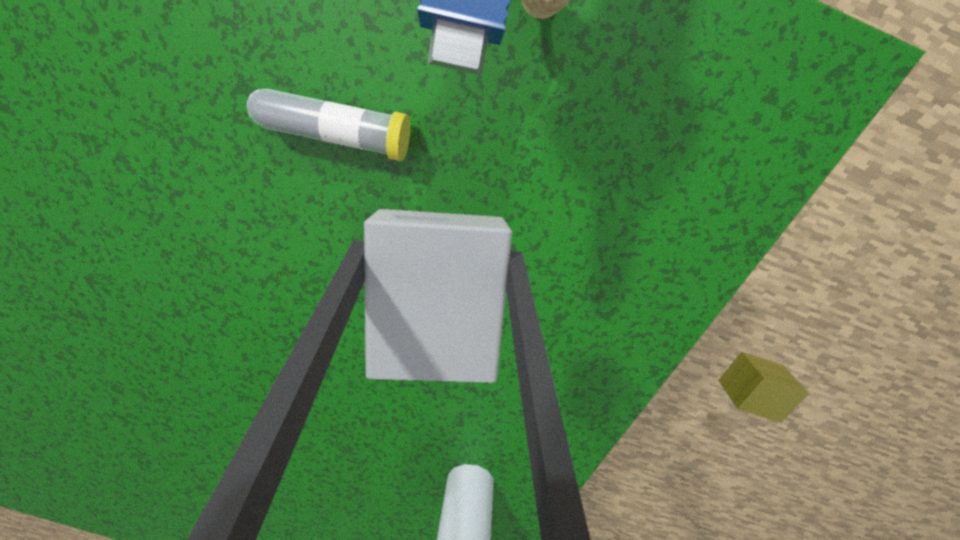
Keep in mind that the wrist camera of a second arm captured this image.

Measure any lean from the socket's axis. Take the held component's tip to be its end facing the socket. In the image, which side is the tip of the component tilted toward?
Left
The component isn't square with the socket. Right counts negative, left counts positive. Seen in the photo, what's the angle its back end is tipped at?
-6.6°
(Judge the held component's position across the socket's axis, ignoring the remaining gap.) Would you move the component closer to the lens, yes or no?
Yes
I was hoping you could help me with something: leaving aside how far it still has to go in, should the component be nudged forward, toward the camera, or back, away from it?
forward
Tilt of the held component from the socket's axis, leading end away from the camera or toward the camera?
toward
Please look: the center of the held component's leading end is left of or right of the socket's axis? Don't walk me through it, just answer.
right
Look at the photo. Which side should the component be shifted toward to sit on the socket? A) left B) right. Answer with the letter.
A
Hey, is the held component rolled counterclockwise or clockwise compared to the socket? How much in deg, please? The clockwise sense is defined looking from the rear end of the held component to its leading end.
0.0 degrees
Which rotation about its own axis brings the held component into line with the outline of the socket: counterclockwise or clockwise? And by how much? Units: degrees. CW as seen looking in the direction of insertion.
0.0 degrees
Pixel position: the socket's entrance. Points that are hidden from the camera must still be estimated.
[423, 218]
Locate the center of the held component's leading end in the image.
[455, 67]
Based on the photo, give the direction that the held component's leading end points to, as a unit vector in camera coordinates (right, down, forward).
[-0.18, 0.97, 0.15]
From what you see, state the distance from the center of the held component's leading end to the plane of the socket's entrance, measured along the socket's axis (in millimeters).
45
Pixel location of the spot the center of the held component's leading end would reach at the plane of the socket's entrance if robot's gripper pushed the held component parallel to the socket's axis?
[447, 216]
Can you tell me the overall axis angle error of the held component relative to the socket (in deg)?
10.1
